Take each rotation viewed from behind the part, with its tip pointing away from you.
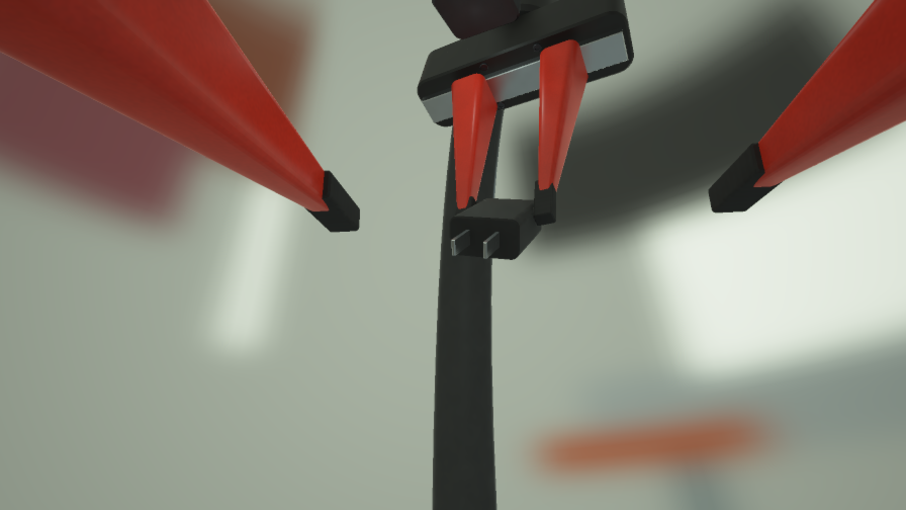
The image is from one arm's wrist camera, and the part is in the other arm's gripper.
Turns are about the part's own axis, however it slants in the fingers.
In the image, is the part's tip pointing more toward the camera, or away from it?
toward

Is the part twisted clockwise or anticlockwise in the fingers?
anticlockwise
